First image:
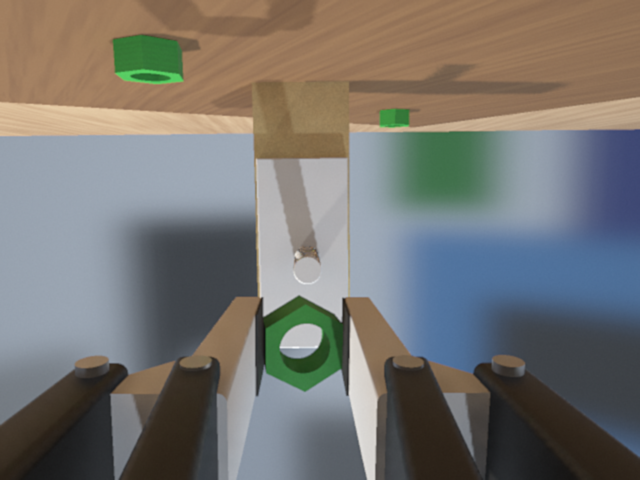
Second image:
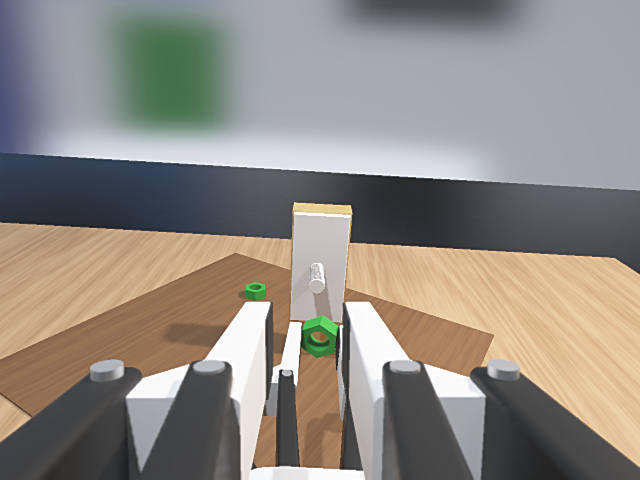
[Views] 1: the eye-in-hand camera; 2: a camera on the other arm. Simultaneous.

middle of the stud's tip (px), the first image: [307, 270]
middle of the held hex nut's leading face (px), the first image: [298, 335]
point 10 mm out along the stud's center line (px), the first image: [307, 275]
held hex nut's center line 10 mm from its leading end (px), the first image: [305, 348]
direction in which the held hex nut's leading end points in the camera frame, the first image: [-0.19, -0.11, 0.98]
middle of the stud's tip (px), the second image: [316, 286]
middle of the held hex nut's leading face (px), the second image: [321, 331]
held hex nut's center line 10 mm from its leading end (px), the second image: [318, 341]
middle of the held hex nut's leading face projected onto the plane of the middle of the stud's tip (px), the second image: [321, 281]
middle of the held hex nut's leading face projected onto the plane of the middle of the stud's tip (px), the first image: [300, 280]

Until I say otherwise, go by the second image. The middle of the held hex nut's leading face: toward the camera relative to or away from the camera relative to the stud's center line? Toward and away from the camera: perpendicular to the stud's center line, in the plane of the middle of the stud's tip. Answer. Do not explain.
toward

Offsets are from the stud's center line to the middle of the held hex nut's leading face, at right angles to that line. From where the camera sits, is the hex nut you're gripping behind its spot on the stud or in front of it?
In front

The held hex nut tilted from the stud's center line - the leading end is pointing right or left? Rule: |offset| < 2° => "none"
right
